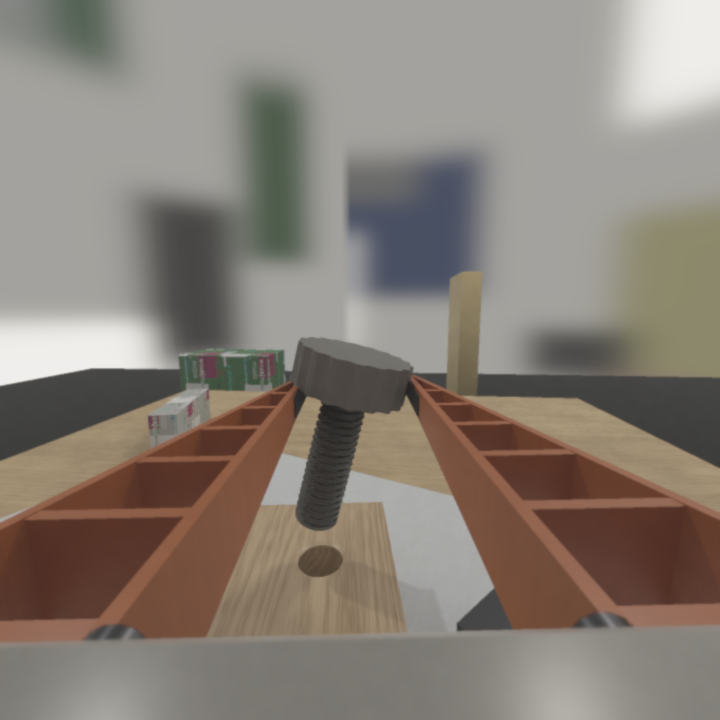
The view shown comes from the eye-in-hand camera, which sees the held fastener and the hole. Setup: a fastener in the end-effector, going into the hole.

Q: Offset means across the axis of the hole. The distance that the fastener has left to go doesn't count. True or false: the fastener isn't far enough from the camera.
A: True

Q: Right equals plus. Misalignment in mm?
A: -2 mm

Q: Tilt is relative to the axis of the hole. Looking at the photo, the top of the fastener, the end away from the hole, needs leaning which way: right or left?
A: left

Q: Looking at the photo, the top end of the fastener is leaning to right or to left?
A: right

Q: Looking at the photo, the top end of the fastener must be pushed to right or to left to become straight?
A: left

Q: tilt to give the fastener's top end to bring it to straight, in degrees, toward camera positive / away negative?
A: -4°
